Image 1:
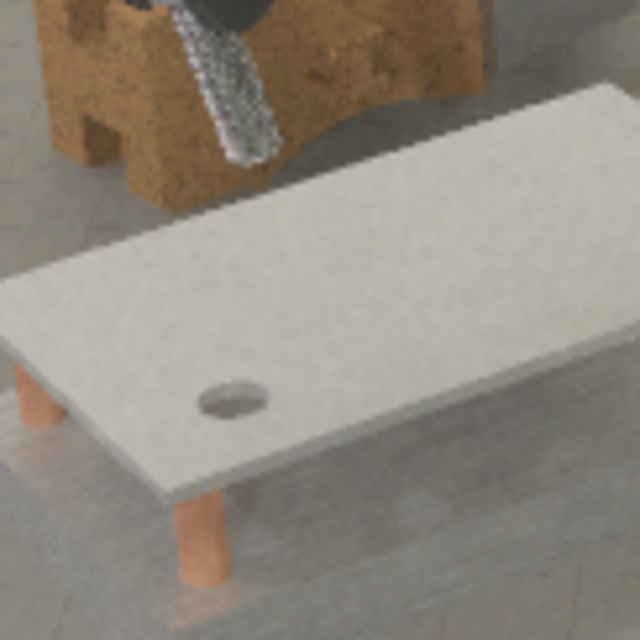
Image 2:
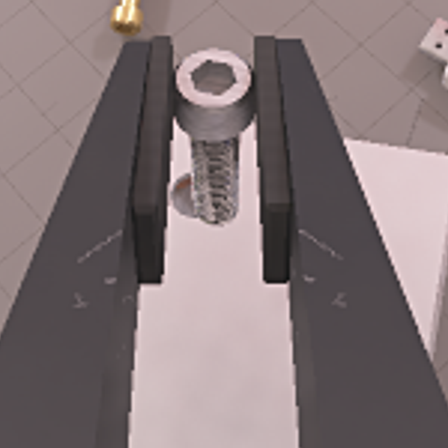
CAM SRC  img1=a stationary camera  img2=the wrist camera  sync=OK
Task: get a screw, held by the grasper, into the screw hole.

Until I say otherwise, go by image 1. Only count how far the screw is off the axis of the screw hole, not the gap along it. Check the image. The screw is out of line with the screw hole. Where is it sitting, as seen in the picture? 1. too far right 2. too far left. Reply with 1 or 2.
1

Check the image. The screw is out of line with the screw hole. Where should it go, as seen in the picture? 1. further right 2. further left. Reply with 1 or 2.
2

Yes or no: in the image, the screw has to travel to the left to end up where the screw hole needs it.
Yes

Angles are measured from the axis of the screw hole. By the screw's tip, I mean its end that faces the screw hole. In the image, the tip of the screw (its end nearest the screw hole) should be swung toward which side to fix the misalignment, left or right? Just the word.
left

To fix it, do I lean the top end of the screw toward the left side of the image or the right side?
Right side

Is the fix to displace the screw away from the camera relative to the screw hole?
No

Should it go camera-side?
Yes.

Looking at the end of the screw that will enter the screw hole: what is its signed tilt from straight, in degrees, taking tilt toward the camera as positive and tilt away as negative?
-4°
